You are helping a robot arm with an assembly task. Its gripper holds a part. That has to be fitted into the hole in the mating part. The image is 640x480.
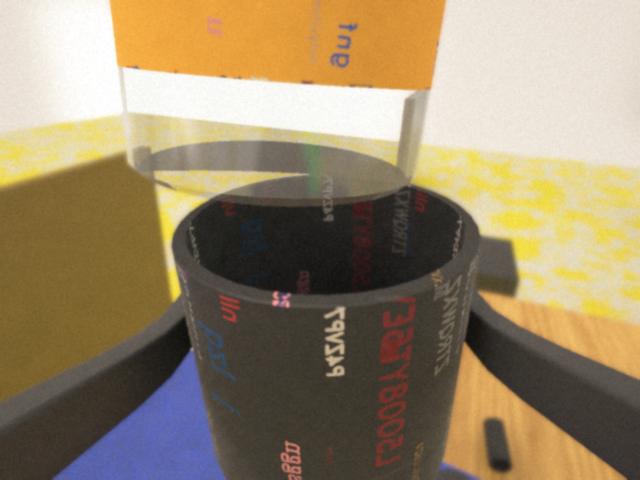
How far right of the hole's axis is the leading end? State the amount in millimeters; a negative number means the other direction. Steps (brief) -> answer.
Leading end at (278, 164), hole at (325, 217)
Gap along the axis ≈ 13.6 mm
Pushed straight in, it lands at (282, 217)
Its miss has a component of 42.6 px left
Scale that way ≈ 4.06 px/mm
Offset = 42.6 / 4.06 = 10.5 mm
So: -10.5
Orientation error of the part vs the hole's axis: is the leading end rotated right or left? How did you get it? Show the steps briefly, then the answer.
Leading end at (278, 164)
30 mm back along its center line: (283, 19)
If it were straight, that would be at (267, 18)
The difference has a component of 14.9 px right
At about 4.97 px/mm, that's 14.9 / 4.97 = 3.0 mm
Its rear end leans asin(3.0 / 30) = 6° that way, so its leading end points left
So: left
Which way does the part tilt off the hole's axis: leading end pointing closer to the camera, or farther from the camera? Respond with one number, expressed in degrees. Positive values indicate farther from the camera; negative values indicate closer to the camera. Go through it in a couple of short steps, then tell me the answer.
If it were straight, the part would be seen about 74° from end-on
It's seen about 77° from end-on
Its rear end leans 77 - 74 = 3° farther from the camera, so its leading end points closer to the camera
So: -3
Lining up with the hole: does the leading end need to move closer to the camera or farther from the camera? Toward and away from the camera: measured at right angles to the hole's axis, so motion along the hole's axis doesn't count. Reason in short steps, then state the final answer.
Leading end at (278, 164), hole at (325, 217)
Gap along the axis ≈ 13.6 mm
Pushed straight in, it lands at (282, 217)
Its miss has a component of 2.2 px farther from the camera
Scale that way ≈ 1.62 px/mm
Offset = 2.2 / 1.62 = 1.4 mm
So: closer
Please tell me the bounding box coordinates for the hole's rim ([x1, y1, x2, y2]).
[186, 176, 465, 294]
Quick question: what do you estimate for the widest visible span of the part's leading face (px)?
267 px
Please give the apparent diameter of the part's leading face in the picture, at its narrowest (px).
64 px
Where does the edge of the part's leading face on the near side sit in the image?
(272, 205)
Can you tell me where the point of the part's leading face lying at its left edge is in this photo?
(147, 156)
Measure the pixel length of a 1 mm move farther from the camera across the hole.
1.7
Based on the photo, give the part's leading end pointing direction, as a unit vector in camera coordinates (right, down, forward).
[-0.07, 0.92, 0.38]
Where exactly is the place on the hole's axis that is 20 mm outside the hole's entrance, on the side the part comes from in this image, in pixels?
(323, 136)
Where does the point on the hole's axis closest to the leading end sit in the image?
(323, 164)
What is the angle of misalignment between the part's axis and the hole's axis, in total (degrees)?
6°
